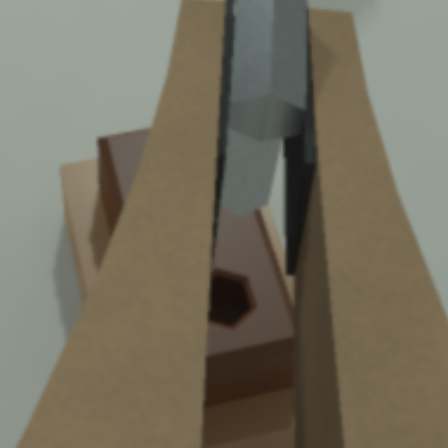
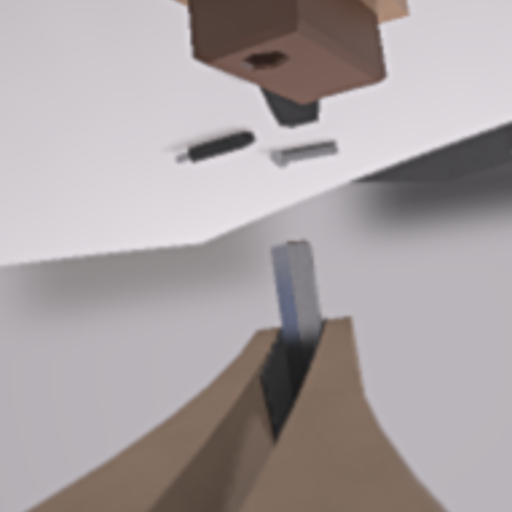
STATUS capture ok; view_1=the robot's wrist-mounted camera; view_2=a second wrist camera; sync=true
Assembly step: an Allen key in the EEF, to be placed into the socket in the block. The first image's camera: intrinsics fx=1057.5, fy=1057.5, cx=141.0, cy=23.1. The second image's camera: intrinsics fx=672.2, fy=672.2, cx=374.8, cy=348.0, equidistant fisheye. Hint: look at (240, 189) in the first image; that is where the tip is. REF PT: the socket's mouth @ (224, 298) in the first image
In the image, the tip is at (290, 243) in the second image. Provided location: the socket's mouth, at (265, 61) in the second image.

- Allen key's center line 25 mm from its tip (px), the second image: (307, 358)
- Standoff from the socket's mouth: 43.2 mm

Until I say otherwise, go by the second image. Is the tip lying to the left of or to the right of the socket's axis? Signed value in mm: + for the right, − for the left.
0.4

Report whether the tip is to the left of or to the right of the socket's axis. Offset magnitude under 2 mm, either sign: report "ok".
ok
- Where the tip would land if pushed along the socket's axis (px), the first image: (218, 312)
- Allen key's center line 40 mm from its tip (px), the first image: (270, 16)
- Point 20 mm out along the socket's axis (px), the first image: (233, 246)
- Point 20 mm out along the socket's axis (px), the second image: (275, 143)
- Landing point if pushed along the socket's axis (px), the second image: (266, 56)
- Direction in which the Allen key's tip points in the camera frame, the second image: [-0.14, -0.99, -0.07]

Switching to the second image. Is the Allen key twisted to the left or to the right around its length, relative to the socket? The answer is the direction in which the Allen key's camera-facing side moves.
Right

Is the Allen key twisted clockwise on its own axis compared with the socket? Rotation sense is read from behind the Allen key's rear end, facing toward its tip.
Yes

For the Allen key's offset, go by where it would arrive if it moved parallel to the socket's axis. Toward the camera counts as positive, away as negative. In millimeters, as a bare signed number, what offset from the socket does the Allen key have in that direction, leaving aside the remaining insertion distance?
2.9
